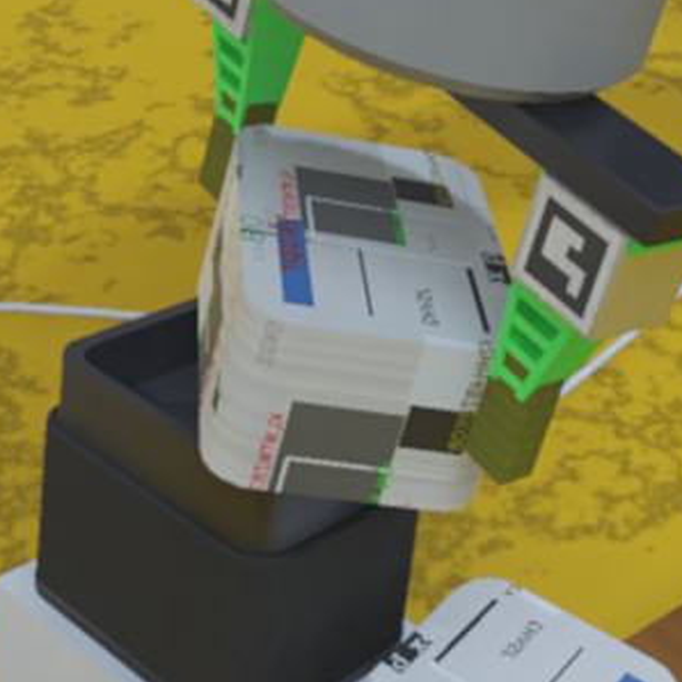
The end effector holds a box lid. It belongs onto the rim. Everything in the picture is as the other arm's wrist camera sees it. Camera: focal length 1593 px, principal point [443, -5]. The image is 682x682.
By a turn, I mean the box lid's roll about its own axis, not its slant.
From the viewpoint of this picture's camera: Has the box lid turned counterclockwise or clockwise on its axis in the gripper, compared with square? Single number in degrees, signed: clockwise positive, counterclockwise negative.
31
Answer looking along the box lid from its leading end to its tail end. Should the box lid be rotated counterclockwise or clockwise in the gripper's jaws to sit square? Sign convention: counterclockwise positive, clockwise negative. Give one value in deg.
-31
